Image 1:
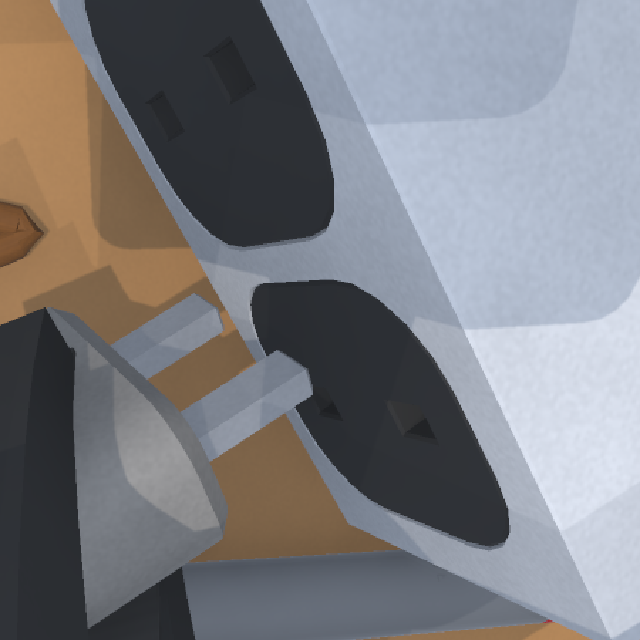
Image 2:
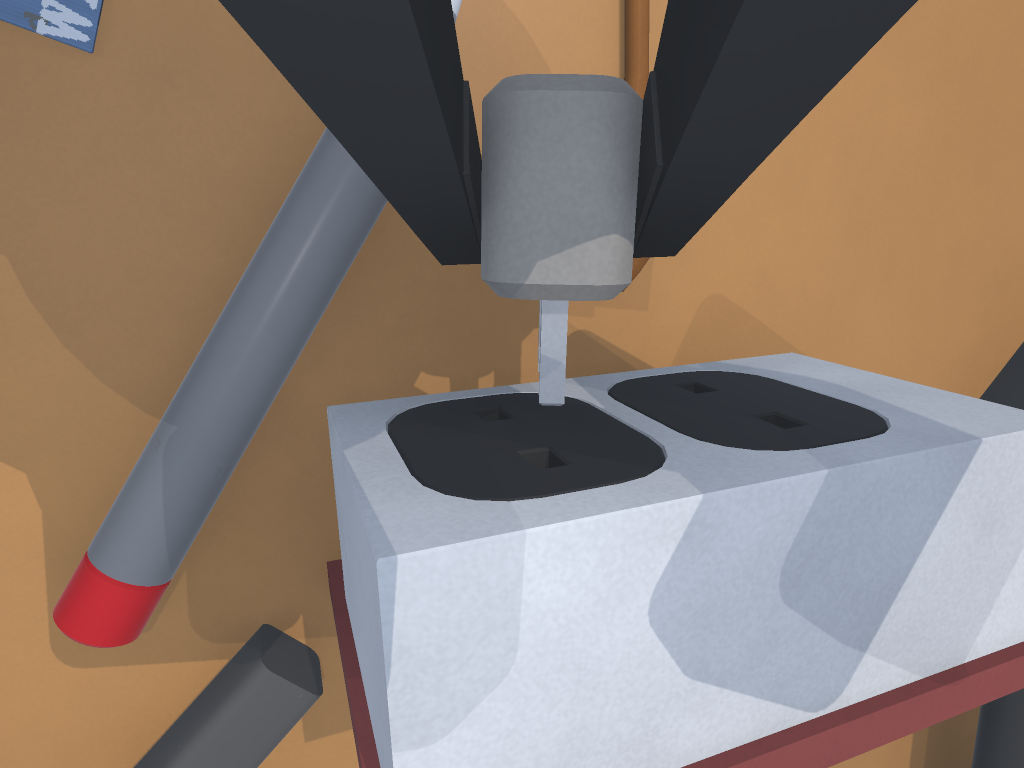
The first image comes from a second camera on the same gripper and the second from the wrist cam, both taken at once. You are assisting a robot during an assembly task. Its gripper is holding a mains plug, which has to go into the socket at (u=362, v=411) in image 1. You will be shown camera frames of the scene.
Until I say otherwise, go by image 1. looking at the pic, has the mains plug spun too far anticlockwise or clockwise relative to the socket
clockwise
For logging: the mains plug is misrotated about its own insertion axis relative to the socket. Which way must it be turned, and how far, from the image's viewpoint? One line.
counterclockwise 22 degrees
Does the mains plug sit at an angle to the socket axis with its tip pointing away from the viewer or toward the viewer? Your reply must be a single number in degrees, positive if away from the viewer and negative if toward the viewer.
1
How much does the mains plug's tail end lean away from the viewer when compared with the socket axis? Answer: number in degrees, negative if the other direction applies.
-1
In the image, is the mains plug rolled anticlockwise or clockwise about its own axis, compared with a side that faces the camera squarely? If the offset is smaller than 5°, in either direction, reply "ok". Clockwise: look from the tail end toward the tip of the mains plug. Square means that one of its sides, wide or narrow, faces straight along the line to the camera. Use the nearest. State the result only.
clockwise
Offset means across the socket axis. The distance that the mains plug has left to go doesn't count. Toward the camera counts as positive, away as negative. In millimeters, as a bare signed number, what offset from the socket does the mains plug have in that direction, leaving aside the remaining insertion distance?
-9.9
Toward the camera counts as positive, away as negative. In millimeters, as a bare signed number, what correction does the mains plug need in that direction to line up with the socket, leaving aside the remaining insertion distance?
9.9
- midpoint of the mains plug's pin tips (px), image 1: (251, 338)
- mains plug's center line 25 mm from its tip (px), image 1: (95, 438)
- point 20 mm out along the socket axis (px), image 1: (232, 504)
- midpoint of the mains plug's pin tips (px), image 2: (549, 384)
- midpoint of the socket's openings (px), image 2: (515, 433)
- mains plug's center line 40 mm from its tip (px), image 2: (557, 149)
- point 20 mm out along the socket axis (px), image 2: (513, 304)
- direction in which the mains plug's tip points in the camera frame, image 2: [-0.02, 0.97, 0.24]
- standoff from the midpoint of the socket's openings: 3.0 mm
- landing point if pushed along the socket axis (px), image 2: (549, 400)
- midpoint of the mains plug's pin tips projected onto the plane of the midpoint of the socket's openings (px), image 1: (269, 325)
